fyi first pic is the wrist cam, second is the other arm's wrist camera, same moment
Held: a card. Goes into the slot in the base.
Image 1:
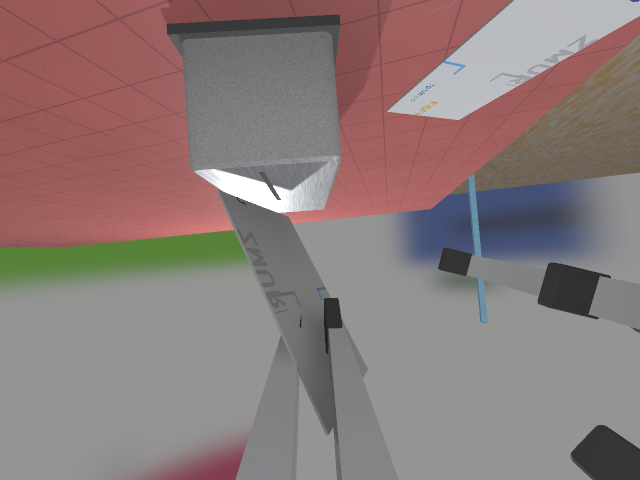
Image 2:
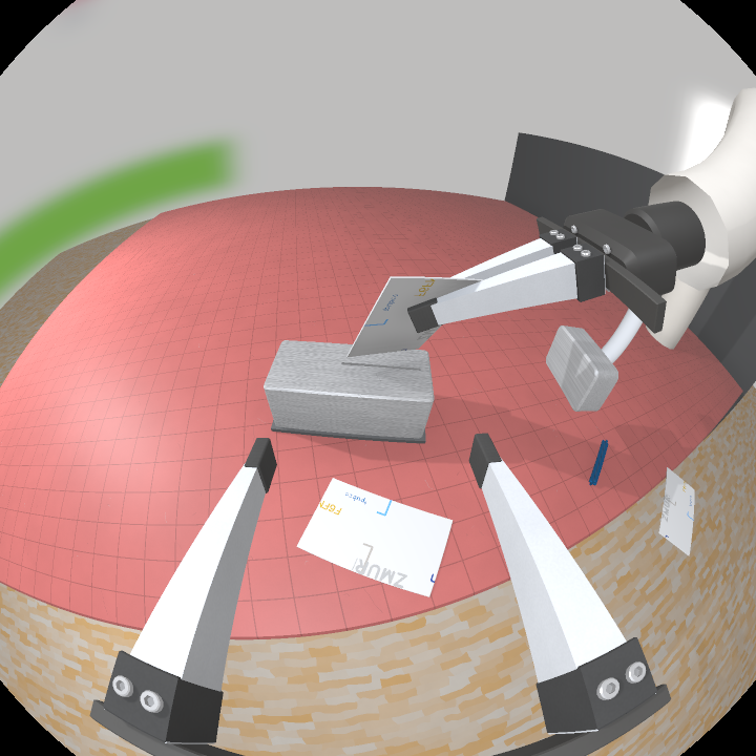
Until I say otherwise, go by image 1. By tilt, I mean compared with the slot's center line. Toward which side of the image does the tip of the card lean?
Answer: Left

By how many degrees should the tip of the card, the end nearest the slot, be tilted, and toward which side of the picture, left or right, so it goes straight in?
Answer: 19.9° to the right

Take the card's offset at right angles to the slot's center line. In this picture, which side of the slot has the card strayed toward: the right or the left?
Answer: It has strayed toward the left.

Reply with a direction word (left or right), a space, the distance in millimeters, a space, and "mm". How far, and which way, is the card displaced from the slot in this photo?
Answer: left 6 mm

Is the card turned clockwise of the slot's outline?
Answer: No.

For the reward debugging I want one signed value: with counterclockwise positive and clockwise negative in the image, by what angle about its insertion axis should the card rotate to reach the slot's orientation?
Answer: -21.6°

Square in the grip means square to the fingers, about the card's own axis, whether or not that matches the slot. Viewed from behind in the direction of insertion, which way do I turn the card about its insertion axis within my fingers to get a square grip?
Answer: Clockwise

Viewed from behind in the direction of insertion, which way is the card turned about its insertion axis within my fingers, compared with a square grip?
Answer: Anticlockwise

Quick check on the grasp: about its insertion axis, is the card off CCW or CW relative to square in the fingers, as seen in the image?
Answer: CCW

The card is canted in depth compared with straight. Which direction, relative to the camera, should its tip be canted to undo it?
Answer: Toward the camera

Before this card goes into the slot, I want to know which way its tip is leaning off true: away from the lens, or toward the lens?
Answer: Away from the lens

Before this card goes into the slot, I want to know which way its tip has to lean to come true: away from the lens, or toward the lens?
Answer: Toward the lens
